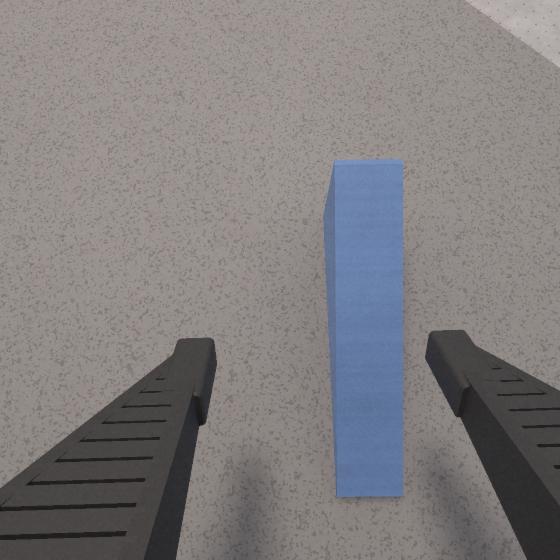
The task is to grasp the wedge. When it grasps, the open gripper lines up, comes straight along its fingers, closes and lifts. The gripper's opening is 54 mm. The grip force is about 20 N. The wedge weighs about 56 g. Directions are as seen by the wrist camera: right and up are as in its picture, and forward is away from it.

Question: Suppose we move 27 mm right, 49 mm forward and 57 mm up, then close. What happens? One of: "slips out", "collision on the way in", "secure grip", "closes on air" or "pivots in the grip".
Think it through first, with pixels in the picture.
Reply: Open fingertips: [307, 179] and [450, 174]
Their height above the table: 31 mm
Way in: clear.
The fingers overlap it by 16 mm from their tips.
Width at the pads: 24 mm
Once gripped, the pads press on it head-on.
Weight: about 56 g
Center of mass: [361, 292]
The pads can hold that.
Answer: secure grip
